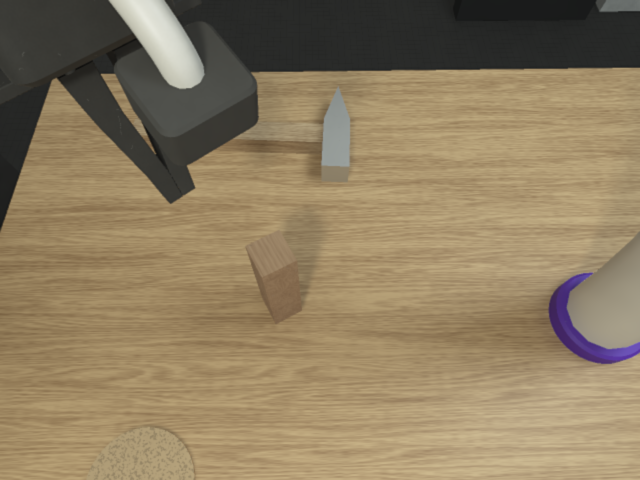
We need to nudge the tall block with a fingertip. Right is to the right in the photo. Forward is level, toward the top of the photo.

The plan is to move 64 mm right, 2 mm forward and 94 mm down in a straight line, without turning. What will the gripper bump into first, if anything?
The tall block
